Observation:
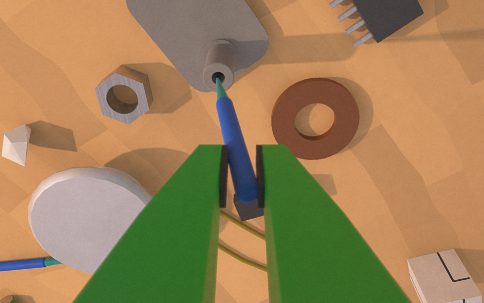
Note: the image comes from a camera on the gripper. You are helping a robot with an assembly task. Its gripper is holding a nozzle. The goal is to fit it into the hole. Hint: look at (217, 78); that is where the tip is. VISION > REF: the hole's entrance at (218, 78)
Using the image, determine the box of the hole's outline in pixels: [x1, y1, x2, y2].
[211, 71, 225, 84]
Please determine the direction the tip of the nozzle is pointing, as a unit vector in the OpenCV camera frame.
[-0.14, -0.47, 0.87]
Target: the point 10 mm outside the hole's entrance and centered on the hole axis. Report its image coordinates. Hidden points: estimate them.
(217, 86)
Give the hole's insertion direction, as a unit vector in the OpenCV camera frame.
[0.00, -0.50, 0.87]
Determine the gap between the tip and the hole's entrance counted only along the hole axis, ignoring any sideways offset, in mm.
7 mm
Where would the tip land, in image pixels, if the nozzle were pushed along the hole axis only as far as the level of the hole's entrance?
(218, 73)
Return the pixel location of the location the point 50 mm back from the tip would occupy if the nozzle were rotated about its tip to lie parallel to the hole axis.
(210, 130)
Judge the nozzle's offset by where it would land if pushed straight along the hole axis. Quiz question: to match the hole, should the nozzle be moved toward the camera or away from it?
Away from it
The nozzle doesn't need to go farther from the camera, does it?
Yes, it does.
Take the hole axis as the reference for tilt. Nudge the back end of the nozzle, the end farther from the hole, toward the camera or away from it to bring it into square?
Away from it
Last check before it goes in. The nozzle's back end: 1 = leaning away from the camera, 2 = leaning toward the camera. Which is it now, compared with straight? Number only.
2
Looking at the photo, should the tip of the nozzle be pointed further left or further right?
It should be pointed further right.
